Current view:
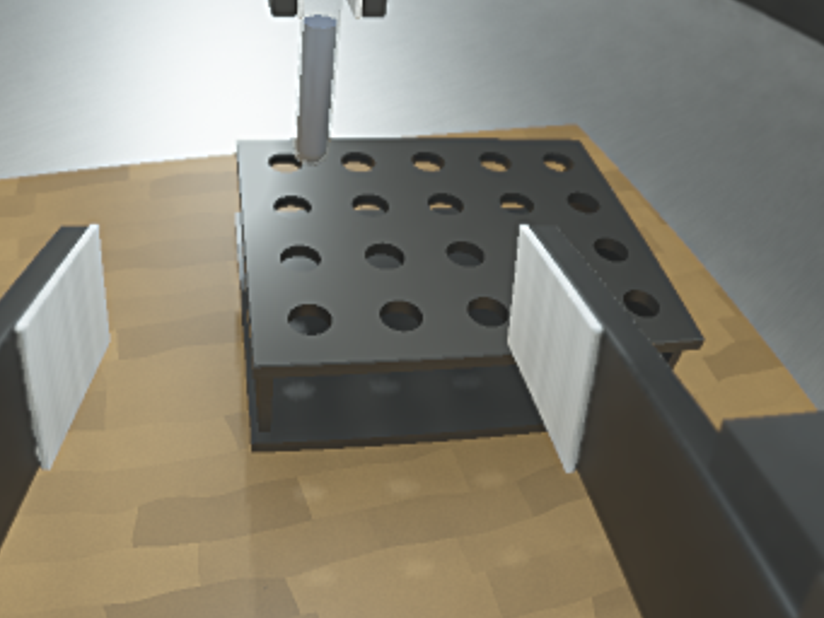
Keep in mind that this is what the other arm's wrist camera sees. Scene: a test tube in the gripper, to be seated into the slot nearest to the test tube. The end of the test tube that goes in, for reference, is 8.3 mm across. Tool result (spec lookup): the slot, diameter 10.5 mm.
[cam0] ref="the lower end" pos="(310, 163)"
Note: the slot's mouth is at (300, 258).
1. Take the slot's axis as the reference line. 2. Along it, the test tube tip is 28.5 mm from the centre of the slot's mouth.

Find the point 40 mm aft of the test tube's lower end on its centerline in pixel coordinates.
(321, 2)

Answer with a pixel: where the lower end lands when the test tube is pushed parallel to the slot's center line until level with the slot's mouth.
(303, 256)

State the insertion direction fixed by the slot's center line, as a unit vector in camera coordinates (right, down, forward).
[-0.04, 0.77, 0.64]

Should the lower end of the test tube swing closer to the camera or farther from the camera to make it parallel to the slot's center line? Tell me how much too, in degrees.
0°

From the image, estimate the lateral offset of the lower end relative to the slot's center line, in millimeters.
1.1 mm
